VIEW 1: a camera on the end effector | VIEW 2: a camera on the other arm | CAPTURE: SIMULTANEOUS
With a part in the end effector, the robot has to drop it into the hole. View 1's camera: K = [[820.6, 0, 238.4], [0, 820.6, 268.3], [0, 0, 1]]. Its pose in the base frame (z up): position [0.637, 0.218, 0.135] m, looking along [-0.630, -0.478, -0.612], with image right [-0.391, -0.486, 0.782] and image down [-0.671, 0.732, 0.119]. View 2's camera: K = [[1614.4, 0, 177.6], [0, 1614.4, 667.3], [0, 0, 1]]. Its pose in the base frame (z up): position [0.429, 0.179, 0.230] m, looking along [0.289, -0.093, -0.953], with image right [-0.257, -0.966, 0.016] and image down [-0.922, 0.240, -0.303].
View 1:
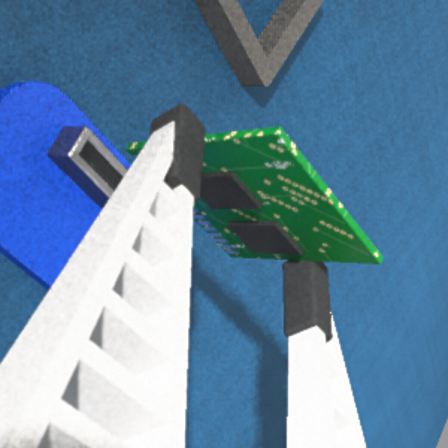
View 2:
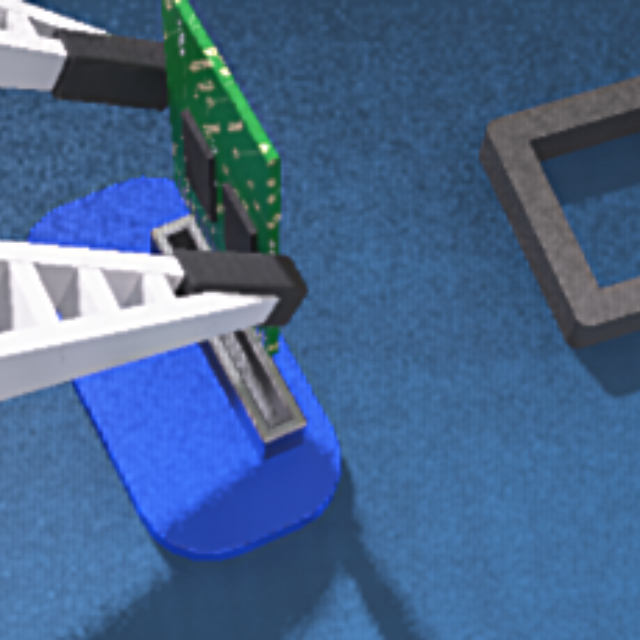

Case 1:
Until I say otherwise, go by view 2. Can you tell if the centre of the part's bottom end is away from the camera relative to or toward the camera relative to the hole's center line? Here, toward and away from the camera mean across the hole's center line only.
away

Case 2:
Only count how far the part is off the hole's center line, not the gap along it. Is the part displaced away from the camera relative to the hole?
Yes

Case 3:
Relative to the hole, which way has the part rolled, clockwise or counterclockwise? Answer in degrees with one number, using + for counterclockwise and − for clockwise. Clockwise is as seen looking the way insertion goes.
-3

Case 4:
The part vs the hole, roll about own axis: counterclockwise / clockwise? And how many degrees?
clockwise, 3°

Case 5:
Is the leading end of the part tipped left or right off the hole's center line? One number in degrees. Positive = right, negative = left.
5

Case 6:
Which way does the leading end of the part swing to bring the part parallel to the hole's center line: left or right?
left

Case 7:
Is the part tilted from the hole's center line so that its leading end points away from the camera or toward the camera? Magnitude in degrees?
toward, 7°
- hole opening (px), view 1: (137, 201)
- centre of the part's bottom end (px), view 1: (182, 203)
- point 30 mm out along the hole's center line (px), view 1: (249, 212)
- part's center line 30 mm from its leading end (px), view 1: (295, 201)
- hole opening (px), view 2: (227, 323)
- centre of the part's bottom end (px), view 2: (225, 267)
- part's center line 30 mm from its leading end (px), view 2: (219, 114)
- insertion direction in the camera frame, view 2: [-0.02, 0.30, 0.95]
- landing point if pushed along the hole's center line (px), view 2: (221, 317)
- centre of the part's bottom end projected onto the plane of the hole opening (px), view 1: (132, 198)
